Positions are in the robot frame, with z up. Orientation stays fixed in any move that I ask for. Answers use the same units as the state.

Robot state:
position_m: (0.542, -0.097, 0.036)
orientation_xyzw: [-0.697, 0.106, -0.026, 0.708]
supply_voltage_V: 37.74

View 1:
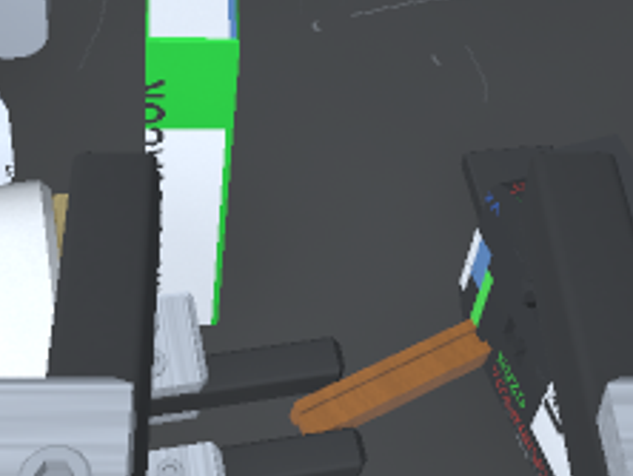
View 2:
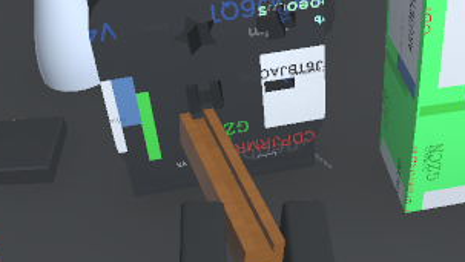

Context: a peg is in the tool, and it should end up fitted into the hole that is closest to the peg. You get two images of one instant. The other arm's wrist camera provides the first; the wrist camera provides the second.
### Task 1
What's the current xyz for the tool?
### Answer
(0.542, -0.097, 0.036)
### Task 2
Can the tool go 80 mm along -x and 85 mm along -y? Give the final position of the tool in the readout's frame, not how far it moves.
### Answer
(0.462, -0.182, 0.036)
